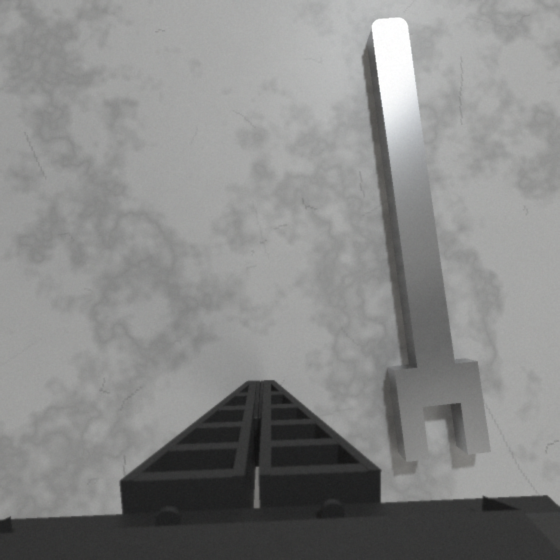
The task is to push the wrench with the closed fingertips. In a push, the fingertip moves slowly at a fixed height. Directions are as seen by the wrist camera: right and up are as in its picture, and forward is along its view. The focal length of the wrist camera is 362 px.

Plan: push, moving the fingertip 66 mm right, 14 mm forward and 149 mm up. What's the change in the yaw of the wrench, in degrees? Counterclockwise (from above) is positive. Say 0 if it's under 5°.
-11

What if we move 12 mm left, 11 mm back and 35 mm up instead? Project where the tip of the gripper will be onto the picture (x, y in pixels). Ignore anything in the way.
(229, 317)

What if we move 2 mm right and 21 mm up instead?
(265, 350)

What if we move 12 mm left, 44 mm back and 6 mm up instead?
(212, 431)
